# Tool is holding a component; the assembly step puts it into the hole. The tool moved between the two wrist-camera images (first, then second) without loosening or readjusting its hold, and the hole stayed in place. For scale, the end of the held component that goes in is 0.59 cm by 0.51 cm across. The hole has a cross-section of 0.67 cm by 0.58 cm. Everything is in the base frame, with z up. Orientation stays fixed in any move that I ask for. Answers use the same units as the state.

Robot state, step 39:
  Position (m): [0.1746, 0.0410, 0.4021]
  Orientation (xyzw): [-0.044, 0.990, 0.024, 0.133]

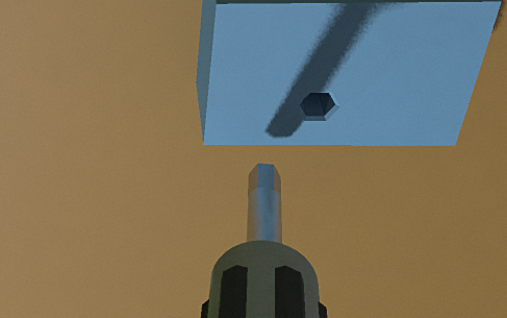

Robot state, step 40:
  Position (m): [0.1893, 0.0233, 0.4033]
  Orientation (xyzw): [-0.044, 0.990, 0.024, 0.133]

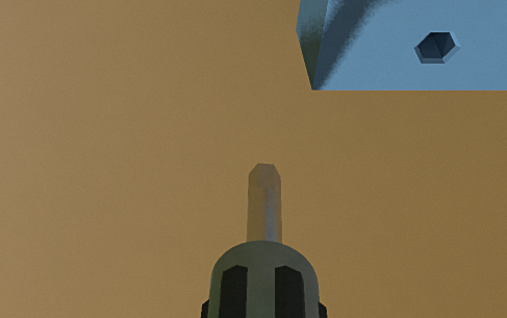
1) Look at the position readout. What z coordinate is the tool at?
0.4033 m

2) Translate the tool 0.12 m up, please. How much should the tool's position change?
[0.0000, 0.0000, 0.1200]

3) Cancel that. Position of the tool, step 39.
[0.1746, 0.0410, 0.4021]
